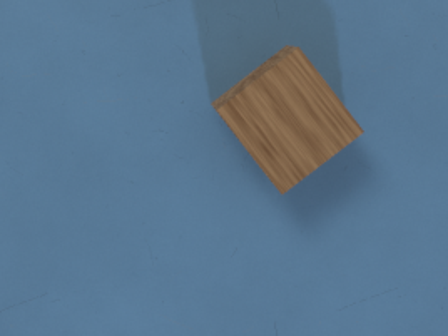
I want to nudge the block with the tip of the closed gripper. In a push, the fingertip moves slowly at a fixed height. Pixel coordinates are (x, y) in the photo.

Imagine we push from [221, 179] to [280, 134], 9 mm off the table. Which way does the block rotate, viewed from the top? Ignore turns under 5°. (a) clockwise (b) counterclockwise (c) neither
b
